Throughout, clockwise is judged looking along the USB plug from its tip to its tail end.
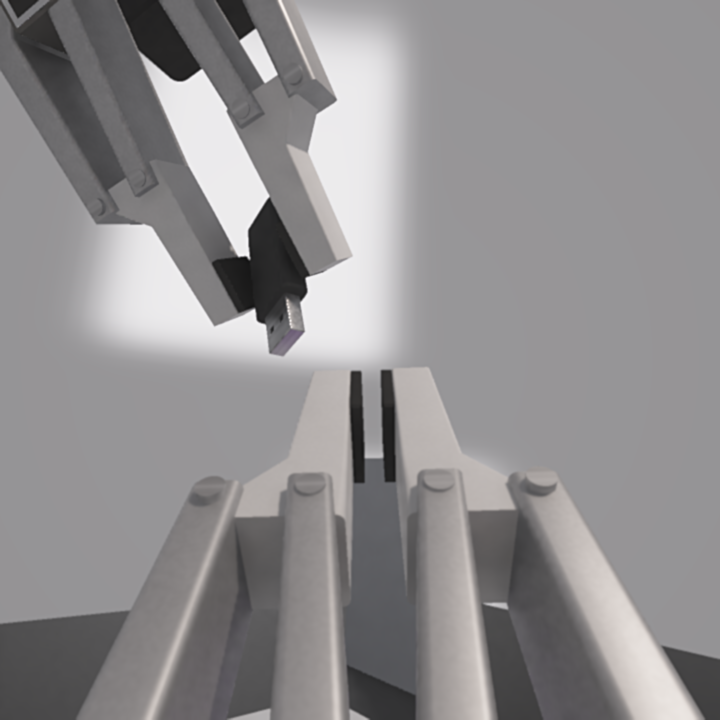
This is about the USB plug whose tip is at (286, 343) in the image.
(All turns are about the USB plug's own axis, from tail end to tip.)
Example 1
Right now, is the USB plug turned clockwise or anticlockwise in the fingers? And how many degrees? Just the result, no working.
anticlockwise, 28°

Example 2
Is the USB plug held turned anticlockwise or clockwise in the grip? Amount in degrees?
anticlockwise, 28°
